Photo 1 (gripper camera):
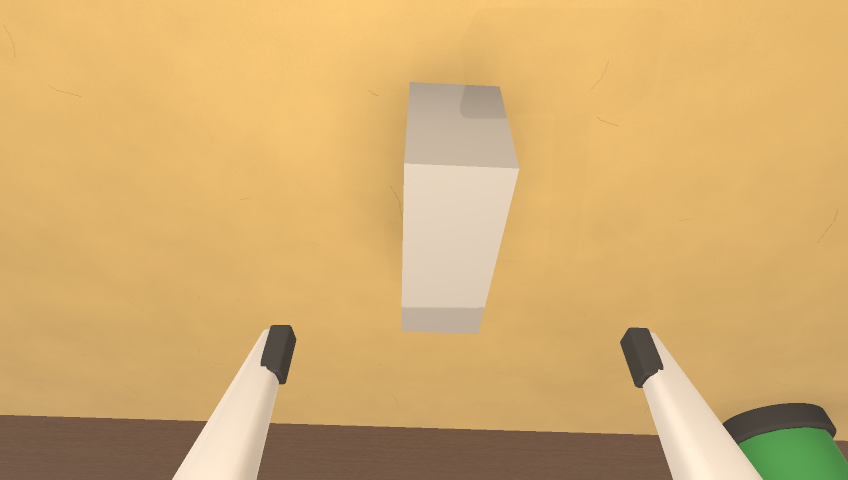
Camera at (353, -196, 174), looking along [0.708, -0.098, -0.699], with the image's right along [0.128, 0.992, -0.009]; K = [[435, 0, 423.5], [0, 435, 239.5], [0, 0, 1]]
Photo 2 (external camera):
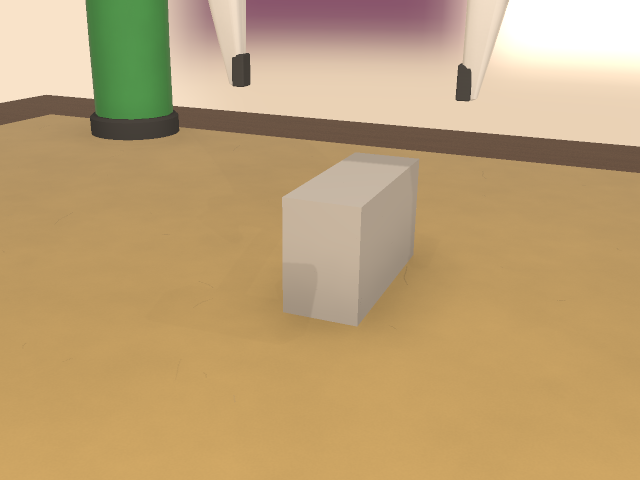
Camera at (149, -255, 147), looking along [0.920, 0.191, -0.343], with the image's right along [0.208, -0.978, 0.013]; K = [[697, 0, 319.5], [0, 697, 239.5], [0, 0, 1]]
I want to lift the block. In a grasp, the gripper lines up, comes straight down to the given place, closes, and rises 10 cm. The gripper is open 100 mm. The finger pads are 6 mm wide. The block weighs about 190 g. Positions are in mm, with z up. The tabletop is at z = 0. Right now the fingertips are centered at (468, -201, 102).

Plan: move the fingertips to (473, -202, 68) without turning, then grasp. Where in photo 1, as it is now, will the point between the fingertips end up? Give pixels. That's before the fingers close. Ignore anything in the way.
(452, 259)

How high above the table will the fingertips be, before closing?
68 mm

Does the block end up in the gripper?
No
